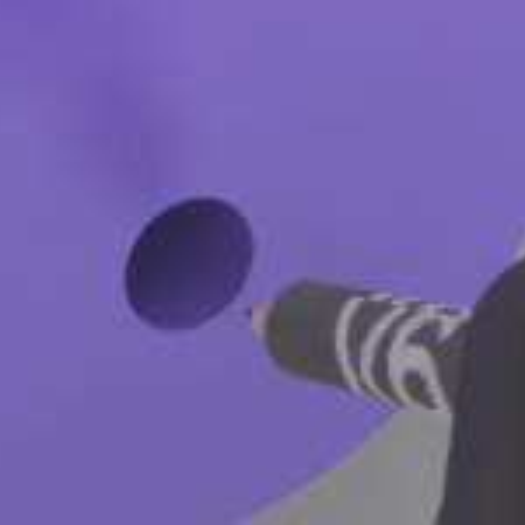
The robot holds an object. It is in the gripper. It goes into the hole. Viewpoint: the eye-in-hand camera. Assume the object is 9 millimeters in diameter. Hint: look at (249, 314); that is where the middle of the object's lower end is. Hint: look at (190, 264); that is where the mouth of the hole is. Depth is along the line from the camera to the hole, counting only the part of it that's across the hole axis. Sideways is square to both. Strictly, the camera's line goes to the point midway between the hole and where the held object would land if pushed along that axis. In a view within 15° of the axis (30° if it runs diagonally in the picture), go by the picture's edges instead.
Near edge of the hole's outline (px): (149, 222)
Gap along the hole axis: 11.6 mm
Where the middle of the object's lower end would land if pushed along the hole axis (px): (206, 269)
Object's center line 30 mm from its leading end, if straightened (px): (381, 451)

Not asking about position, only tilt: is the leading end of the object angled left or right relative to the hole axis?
Left

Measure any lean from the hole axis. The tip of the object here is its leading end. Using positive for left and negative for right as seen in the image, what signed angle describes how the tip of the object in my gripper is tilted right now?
13.8°

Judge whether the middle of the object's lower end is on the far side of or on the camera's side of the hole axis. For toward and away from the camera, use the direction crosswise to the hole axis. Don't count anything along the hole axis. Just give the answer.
Far side

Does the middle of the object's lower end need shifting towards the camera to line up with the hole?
Yes

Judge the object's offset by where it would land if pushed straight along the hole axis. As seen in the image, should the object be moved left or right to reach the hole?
Left

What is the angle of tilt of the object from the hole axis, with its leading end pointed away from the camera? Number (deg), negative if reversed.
10.7

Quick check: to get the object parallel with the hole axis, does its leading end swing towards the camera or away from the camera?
Towards
